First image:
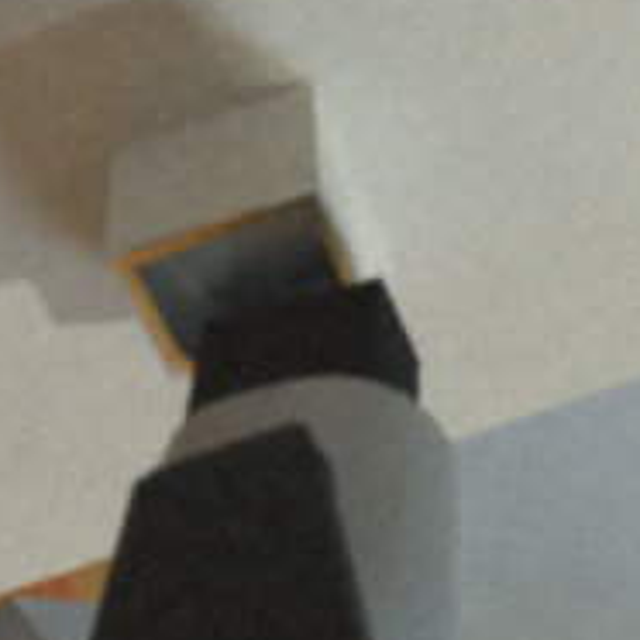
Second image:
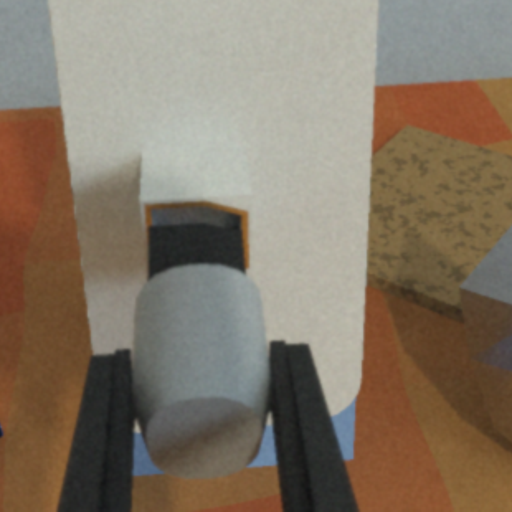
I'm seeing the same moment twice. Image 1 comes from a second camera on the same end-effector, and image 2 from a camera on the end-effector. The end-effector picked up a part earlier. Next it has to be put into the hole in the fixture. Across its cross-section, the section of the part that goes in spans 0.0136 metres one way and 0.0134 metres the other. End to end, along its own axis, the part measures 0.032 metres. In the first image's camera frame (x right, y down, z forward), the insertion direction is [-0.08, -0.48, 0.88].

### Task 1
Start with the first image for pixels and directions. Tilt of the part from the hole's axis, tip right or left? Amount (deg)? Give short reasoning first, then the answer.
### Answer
Tip at (326, 367)
10 mm back along its center line: (314, 463)
If it were straight, that would be at (331, 458)
The difference has a component of 17.2 px left
At about 14.82 px/mm, that's 17.2 / 14.82 = 1.2 mm
Its rear end leans asin(1.2 / 10) = 7° that way, so its tip points right
=> 7 degrees right

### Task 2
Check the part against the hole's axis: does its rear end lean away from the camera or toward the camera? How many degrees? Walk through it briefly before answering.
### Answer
Tip at (326, 367)
10 mm back along its center line: (314, 463)
If it were straight, that would be at (331, 458)
The difference has a component of 5.0 px away from the camera
At about 11.58 px/mm, that's 5.0 / 11.58 = 0.4 mm
Its rear end leans asin(0.4 / 10) = 2° that way, so its tip points toward the camera
=> 2 degrees away

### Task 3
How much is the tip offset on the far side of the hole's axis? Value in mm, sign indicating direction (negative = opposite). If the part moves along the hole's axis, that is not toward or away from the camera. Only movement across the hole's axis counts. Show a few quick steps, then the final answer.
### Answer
The first image: tip at (326, 367), hole at (255, 307)
The second image: tip at (196, 256), hole at (198, 243)
Let g be the gap along the axis, d the offset away from the first image's camera, and s the offset to the right in the first image
s ≈ 5.1 mm
In the first image it looks 4.4 mm out along the axis: 0.58 g + 0.81 d - 0.02 s = 4.4
In the second image it looks -0.3 mm across the axis (right is positive): 0.94 d + 0.33 s = -0.3
Solving: g = 10.7 mm, d = -2.1 mm
=> -2.1

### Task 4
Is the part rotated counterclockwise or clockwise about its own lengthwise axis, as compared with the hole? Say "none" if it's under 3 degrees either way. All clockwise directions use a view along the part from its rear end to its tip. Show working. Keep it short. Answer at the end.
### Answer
Across its tip, its midline runs from (239, 389) to (414, 345)
Matched to the hole, that would run from (240, 390) to (414, 344)
So it's rolled about 1° clockwise
=> none
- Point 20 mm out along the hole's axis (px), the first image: (257, 479)
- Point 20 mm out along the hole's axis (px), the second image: (201, 326)
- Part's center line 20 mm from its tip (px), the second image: (201, 362)
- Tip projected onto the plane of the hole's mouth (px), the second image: (195, 214)
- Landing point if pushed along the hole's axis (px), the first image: (321, 281)

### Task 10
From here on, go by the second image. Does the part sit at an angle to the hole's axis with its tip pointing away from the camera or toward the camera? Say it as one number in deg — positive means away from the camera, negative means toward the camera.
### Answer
-7

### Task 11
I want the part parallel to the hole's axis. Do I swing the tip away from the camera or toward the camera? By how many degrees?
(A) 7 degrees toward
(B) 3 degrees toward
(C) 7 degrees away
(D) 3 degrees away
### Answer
C
